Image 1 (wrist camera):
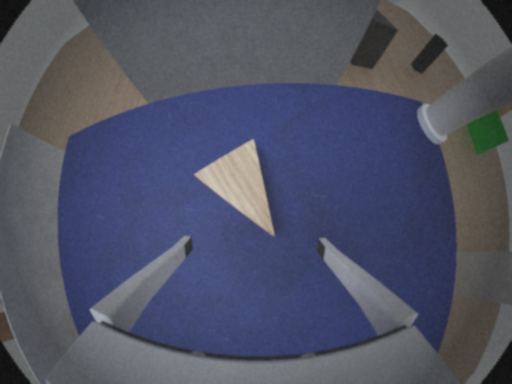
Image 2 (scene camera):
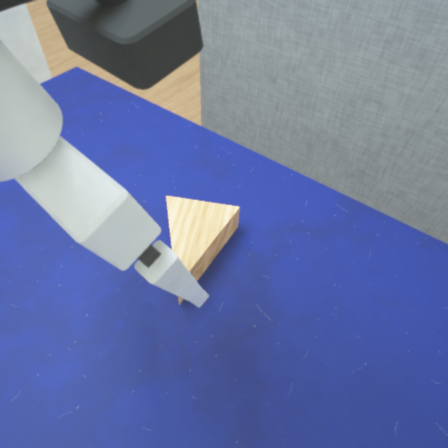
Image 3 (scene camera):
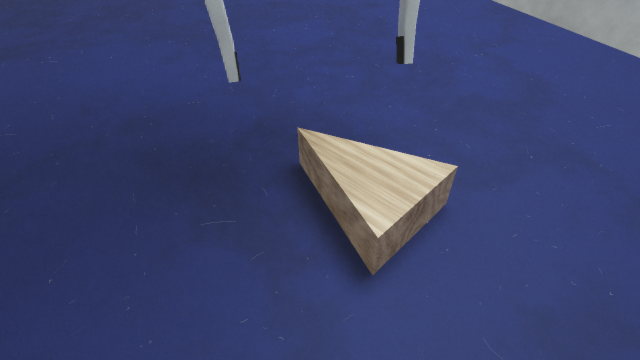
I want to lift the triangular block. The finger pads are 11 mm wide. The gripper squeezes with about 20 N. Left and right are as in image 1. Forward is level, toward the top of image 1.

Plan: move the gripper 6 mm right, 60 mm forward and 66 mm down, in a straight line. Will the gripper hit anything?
Yes

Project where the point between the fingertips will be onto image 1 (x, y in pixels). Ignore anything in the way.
(260, 189)

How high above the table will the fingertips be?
2 mm

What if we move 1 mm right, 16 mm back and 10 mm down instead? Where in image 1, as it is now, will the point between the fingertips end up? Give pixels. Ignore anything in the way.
(256, 262)
